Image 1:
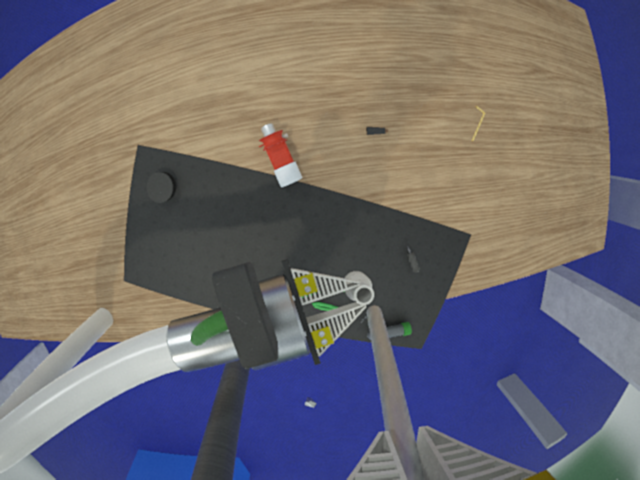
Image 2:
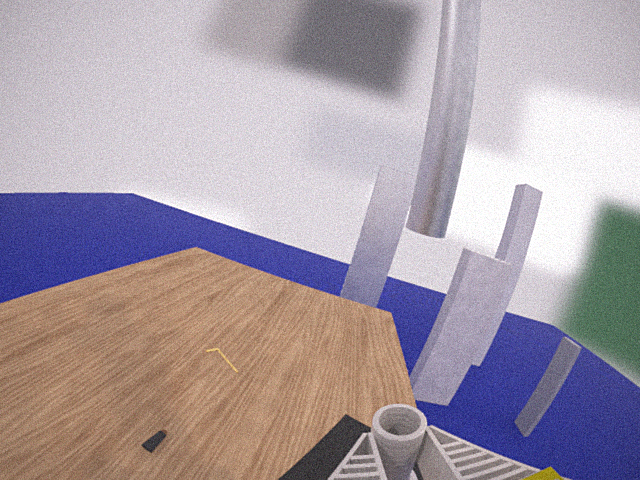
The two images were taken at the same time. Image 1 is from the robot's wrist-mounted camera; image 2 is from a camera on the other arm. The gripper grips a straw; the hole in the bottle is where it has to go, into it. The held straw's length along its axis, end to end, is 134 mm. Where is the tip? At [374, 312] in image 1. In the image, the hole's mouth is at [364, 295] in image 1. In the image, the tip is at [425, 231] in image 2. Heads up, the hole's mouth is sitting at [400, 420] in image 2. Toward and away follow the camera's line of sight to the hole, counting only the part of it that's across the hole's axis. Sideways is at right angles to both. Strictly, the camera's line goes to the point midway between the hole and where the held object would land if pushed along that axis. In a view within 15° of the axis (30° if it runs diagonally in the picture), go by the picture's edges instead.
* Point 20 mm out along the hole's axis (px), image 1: [367, 299]
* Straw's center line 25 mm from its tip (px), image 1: [378, 330]
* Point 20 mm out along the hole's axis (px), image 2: [409, 374]
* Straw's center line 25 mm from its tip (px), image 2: [447, 131]
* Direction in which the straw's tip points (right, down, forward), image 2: [-0.17, 0.95, 0.27]
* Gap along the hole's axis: 62.5 mm
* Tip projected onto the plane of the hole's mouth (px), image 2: [399, 424]
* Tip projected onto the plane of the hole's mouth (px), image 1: [362, 295]
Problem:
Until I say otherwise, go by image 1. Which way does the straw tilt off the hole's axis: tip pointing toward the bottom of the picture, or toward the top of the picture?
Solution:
Up
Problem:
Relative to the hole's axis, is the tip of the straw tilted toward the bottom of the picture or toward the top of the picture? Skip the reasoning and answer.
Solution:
Up
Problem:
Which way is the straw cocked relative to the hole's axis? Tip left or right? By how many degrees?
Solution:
3 degrees right
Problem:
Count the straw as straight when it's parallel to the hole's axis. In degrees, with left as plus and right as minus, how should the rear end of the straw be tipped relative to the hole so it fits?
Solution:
-3°
